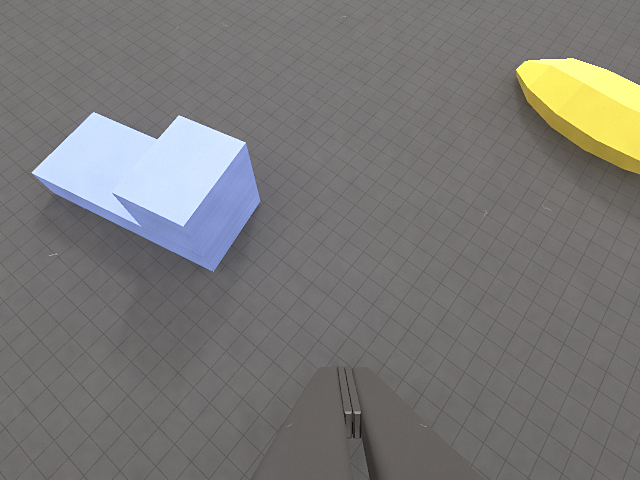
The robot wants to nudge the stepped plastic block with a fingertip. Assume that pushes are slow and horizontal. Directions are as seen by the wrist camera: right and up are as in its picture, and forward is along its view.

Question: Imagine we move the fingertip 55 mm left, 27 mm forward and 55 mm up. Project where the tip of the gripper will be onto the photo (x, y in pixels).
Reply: (214, 228)

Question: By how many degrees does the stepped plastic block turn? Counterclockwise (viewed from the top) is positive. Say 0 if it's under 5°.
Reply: 0
